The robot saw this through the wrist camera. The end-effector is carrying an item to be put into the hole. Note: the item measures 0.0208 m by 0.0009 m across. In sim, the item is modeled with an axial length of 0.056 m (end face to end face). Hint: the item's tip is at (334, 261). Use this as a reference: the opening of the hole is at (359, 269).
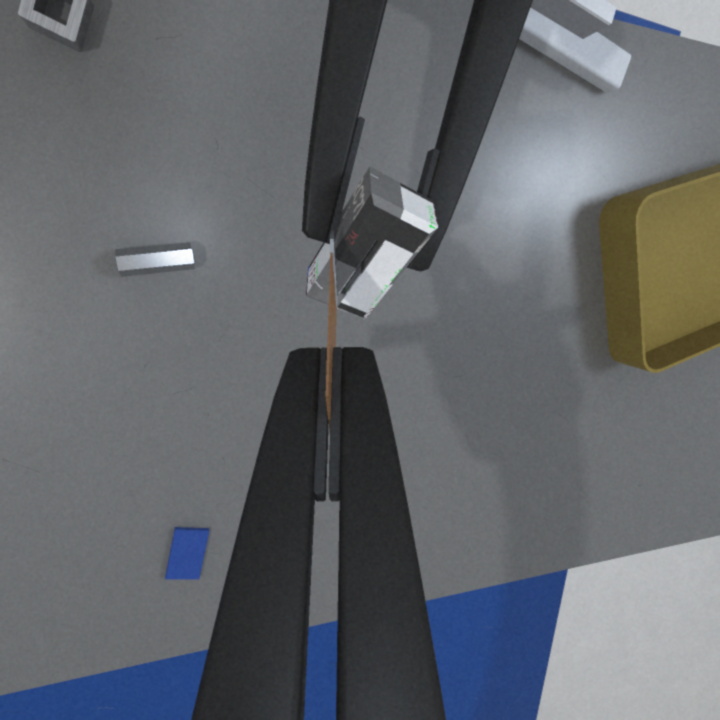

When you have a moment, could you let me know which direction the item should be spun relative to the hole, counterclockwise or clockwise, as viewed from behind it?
Clockwise
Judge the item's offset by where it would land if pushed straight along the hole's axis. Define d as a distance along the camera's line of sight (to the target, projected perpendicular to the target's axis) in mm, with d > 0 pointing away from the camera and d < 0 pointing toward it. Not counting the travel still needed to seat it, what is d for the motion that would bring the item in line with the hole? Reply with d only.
3.7
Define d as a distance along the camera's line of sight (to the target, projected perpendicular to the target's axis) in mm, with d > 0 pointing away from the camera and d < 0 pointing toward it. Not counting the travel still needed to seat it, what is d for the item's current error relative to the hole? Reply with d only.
-3.7
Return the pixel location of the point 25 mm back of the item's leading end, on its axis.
(332, 322)
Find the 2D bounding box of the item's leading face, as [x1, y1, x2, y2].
[330, 230, 337, 288]
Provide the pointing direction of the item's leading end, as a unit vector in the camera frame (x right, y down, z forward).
[-0.02, -0.75, 0.66]
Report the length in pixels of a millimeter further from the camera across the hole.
2.7
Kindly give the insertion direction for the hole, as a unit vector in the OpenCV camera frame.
[-0.02, -0.76, 0.65]
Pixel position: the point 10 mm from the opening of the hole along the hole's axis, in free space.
(360, 292)
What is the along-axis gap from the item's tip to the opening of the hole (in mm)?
0.7
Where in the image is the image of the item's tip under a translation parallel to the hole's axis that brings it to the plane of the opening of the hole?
(334, 259)
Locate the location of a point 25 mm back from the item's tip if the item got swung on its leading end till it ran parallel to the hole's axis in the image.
(332, 322)
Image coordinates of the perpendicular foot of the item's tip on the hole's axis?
(360, 271)
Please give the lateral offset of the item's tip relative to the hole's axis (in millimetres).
8.4
